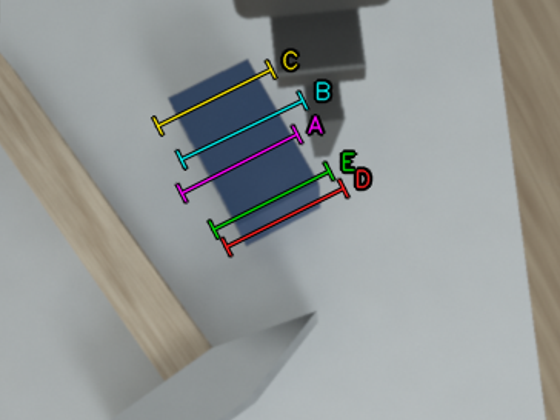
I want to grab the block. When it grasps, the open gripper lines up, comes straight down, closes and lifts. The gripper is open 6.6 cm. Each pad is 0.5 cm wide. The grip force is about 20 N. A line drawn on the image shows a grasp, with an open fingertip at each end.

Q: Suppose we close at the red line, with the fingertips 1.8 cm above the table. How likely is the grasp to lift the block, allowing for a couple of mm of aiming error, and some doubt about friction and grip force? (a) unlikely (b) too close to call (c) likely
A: a
